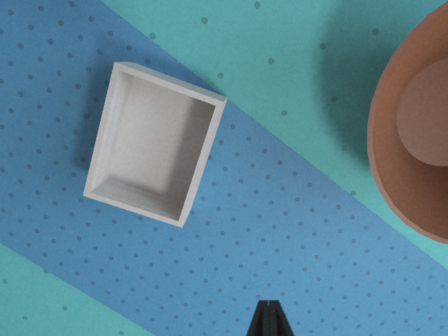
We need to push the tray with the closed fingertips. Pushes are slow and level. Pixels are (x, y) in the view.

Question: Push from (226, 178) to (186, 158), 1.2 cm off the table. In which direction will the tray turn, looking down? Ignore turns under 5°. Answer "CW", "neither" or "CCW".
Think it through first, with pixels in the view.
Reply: In the view, it goes mostly left.
The center of mass is at (159, 143).
The push's line passes through the center of mass.
Pushing left, through the center of mass, slides it with almost no turn.
Answer: neither
